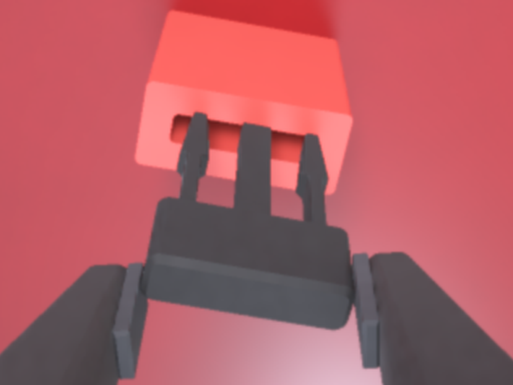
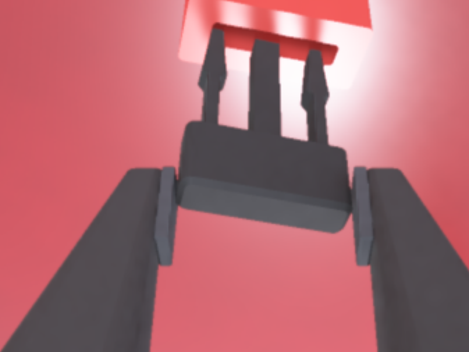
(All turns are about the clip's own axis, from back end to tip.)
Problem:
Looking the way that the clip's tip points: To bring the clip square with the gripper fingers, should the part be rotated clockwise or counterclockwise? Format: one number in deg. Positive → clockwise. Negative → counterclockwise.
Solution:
-15
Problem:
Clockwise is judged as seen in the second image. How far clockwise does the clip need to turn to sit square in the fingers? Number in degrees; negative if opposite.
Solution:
-15
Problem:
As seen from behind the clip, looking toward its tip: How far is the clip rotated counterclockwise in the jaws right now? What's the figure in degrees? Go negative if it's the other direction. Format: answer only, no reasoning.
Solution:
-15
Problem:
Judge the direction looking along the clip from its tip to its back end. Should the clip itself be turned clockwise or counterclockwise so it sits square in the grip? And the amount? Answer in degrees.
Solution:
Clockwise, 15°
